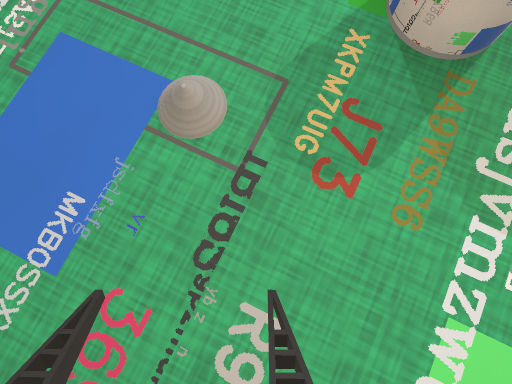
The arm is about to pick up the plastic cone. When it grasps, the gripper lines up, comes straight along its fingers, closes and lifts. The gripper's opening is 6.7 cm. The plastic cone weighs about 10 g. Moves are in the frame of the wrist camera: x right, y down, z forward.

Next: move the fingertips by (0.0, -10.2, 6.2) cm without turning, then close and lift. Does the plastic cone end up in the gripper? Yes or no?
No
